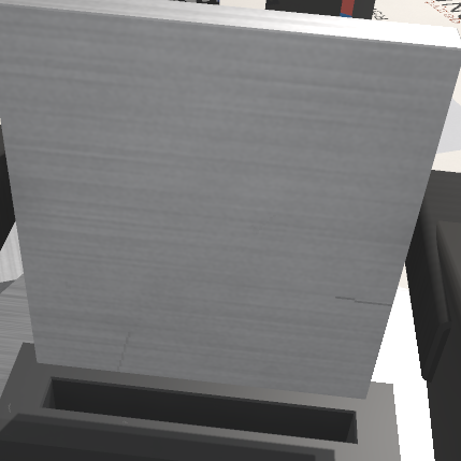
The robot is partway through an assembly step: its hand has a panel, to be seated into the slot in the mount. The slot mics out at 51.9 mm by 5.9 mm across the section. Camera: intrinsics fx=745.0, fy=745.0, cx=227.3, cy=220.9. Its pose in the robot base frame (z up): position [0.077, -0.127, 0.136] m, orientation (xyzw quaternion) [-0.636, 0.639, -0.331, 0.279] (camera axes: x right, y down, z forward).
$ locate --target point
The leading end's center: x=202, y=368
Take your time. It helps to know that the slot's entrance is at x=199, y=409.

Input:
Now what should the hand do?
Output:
It's lined up and straight, so push it straight in.
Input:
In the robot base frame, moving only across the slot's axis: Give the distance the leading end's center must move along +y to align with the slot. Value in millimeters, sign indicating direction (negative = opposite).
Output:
0.0
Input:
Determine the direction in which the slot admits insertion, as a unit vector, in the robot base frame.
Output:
[0.00, 0.00, -1.00]
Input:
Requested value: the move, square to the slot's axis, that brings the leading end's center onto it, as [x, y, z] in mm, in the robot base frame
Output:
[0.0, 0.0, 0.0]
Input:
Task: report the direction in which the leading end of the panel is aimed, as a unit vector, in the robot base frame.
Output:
[0.00, 0.00, -1.00]
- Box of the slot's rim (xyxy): [41, 378, 355, 442]
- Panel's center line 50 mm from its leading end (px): x=219, y=87
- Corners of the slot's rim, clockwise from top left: x=51, y=378, x=354, y=412, x=355, y=442, x=41, y=406
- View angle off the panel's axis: 40°
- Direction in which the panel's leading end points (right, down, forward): [-0.06, 0.78, 0.63]
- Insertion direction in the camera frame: [-0.06, 0.78, 0.63]
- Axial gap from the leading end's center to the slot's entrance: 10.6 mm
